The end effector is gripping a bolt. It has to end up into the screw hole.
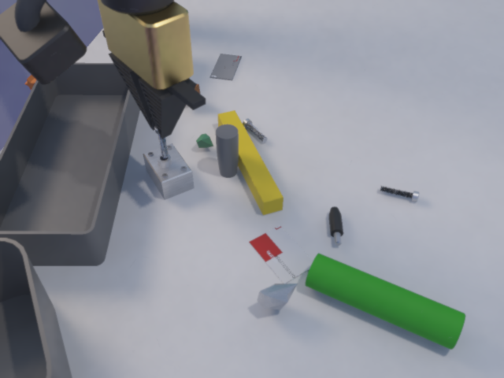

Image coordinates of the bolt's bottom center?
(165, 155)
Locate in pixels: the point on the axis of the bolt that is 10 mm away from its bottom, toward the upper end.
(163, 147)
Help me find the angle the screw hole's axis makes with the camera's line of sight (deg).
47
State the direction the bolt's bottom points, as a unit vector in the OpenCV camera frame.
[0.00, 0.68, 0.73]
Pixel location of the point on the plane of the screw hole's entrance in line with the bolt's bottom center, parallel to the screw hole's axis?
(165, 156)
